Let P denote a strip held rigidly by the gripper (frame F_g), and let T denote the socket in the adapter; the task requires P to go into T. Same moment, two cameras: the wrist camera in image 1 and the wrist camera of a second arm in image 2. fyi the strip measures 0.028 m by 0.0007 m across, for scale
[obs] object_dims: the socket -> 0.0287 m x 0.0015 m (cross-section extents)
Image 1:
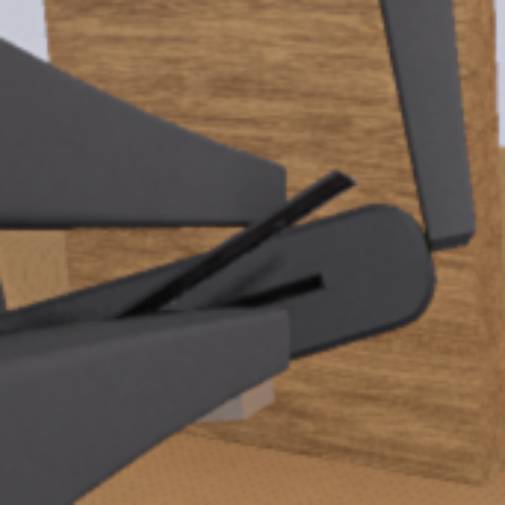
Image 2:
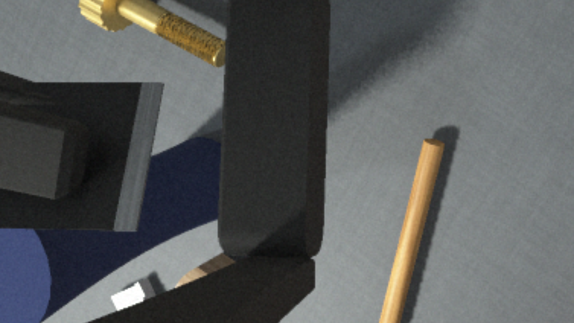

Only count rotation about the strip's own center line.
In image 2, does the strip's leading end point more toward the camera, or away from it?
Toward

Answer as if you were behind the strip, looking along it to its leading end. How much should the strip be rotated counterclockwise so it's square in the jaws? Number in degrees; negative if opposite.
-32

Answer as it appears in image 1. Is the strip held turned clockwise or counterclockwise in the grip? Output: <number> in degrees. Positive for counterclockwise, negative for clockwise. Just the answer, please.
32

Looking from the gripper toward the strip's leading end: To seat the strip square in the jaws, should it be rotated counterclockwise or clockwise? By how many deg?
32° clockwise

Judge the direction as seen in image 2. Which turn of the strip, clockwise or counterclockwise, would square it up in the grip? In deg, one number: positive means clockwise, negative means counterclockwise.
-32
